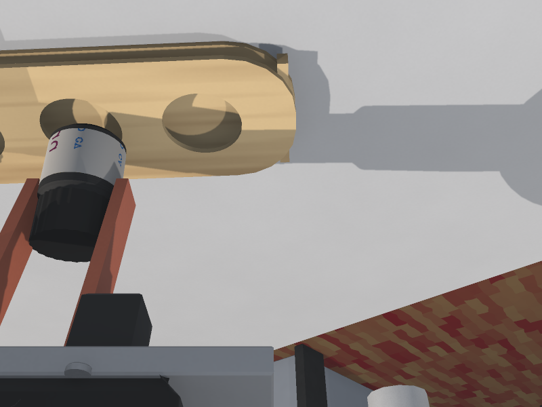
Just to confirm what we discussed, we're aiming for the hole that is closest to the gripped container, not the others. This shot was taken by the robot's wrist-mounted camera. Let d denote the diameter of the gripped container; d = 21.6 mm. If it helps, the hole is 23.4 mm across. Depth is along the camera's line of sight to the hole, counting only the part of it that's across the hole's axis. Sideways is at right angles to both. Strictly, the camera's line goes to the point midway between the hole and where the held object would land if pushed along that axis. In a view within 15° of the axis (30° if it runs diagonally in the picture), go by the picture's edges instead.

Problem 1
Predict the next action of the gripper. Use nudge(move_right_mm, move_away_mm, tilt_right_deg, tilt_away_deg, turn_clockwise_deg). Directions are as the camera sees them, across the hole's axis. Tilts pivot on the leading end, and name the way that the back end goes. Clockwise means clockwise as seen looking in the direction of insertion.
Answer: nudge(-3.1, -1.7, -5, -7, 0)
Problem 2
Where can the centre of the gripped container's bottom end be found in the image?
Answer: (89, 142)
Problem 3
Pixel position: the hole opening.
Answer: (81, 129)
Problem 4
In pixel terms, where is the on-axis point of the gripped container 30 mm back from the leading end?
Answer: (73, 232)
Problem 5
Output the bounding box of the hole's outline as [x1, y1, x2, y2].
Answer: [39, 98, 121, 156]
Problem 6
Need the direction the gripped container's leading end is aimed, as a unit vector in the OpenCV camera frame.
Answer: [-0.04, -0.86, 0.51]
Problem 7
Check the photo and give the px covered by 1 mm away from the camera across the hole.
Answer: 2.3
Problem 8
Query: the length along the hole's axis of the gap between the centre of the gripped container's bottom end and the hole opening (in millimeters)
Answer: 2.3 mm
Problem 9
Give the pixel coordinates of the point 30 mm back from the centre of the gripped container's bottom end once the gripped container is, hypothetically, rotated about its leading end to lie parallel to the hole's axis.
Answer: (65, 223)
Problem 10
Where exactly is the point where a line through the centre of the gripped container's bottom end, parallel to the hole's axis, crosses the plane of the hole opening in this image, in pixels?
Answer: (91, 136)
